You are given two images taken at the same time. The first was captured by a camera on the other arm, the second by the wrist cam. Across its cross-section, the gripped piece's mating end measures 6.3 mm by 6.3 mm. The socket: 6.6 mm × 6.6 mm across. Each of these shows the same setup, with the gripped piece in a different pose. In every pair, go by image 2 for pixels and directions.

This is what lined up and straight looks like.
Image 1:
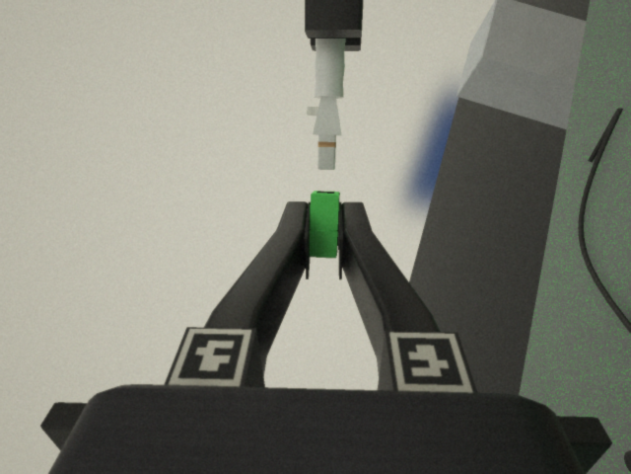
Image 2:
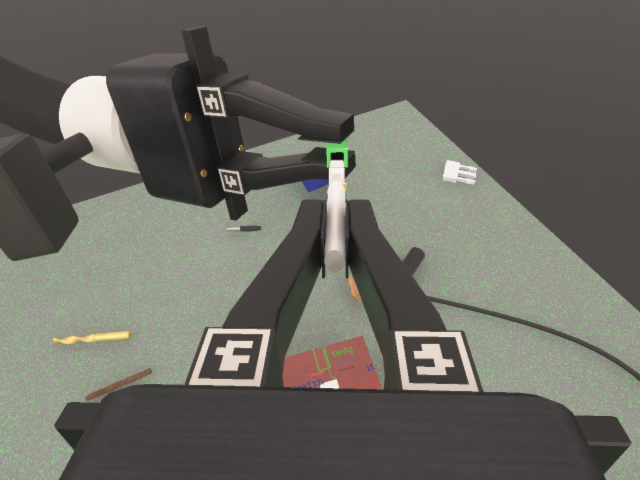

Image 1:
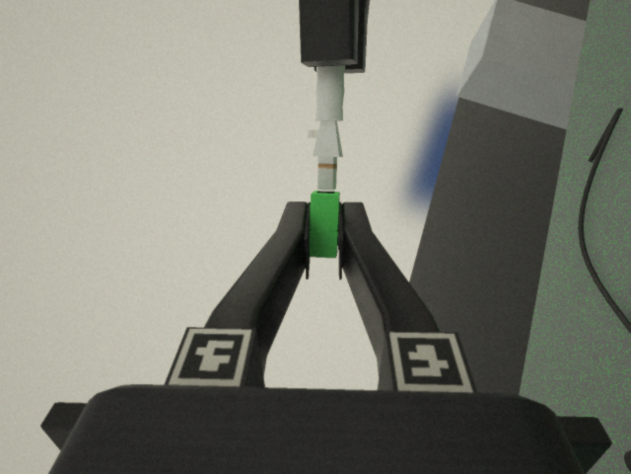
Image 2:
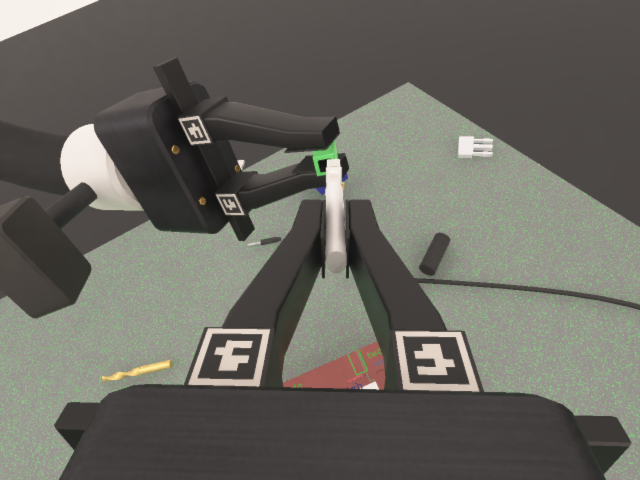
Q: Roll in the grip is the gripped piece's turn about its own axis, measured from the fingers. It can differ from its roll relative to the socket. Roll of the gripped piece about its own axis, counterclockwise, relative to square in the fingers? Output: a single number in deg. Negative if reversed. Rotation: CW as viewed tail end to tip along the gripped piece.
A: 0.0
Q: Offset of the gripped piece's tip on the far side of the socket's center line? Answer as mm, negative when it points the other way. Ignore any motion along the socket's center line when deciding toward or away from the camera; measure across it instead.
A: -0.6
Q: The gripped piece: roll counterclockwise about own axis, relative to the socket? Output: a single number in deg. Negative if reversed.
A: -10.4
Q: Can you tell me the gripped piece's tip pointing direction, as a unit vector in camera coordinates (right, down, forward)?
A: [0.02, -0.61, 0.79]
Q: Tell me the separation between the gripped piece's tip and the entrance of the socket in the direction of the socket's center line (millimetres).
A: 0.8

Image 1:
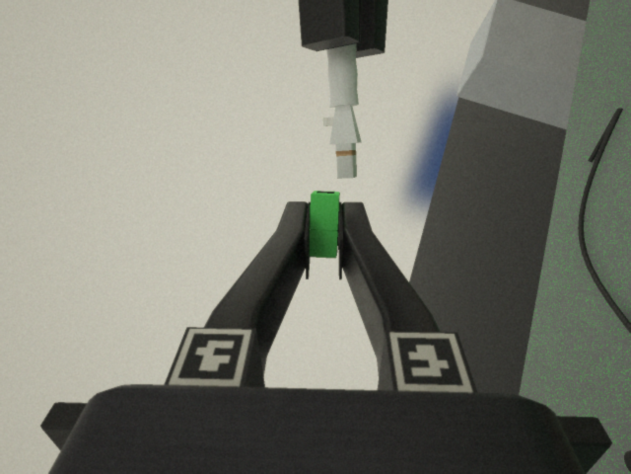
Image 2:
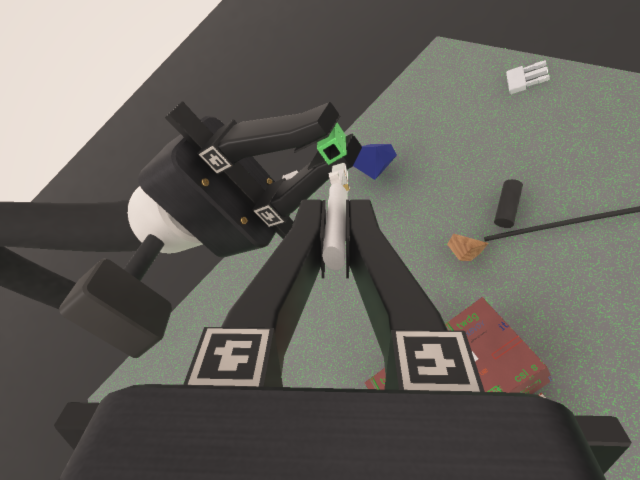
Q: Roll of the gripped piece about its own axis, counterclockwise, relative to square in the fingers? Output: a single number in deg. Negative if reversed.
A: 17.3
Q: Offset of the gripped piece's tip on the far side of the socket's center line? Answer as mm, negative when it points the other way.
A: 6.8
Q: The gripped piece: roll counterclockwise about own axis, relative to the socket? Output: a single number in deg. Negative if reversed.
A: -13.9
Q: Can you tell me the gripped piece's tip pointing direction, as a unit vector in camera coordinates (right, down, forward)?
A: [0.08, -0.56, 0.83]
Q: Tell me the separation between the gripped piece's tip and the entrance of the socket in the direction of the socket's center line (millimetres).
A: 5.7

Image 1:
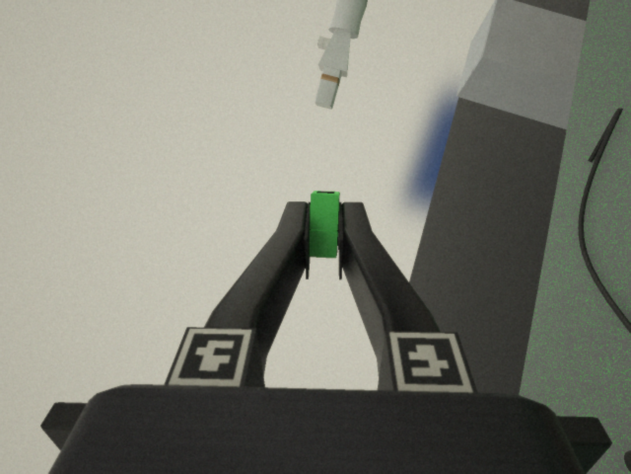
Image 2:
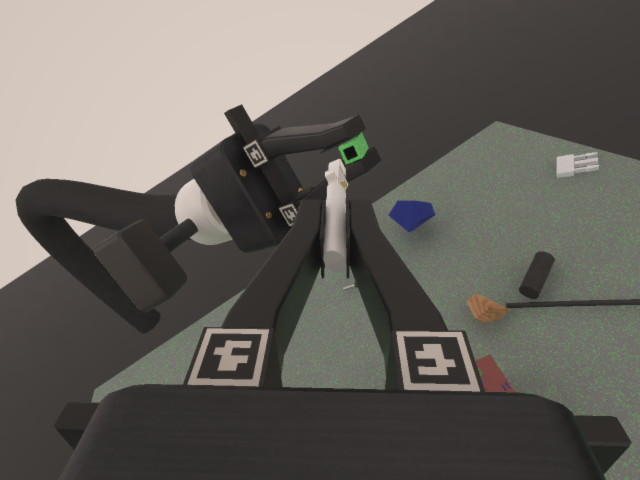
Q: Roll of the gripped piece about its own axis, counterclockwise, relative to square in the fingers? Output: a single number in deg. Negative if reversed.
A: 24.7
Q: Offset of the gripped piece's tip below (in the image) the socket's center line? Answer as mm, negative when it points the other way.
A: -1.4
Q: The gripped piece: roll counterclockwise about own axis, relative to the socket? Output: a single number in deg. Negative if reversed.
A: -1.5
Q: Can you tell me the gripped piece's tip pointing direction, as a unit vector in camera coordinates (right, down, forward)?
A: [0.05, -0.60, 0.80]
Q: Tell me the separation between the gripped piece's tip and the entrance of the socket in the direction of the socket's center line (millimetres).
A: 30.9

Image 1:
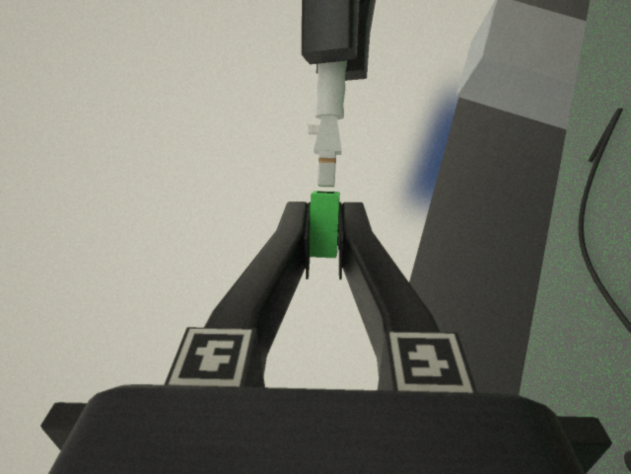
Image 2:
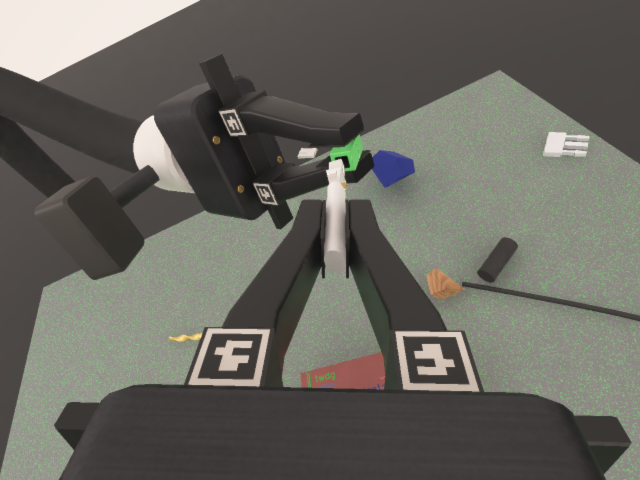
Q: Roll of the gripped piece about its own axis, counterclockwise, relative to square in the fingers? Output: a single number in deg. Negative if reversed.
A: 15.9
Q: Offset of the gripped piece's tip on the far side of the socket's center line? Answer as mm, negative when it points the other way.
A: 1.5
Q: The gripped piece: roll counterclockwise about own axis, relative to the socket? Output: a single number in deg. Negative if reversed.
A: 1.8
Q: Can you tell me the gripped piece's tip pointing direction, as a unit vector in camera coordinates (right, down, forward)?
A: [0.05, -0.60, 0.80]
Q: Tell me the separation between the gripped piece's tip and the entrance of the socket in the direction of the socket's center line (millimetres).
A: 2.5
